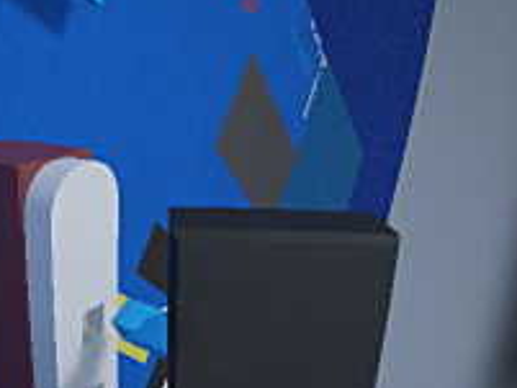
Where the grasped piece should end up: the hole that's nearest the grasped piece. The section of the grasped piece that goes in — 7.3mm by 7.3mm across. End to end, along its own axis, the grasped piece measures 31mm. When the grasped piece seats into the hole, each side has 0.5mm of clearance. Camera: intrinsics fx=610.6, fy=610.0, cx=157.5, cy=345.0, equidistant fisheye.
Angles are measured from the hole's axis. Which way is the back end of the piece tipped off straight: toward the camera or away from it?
The back end is tipped toward the camera.

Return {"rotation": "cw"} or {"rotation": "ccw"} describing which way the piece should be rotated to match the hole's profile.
{"rotation": "cw"}

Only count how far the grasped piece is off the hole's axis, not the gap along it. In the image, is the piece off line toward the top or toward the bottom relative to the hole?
Toward the top

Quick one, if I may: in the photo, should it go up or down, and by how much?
Down, 3.3 mm

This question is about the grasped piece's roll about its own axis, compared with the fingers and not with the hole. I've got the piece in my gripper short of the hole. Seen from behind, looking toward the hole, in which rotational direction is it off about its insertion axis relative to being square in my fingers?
Counter-clockwise
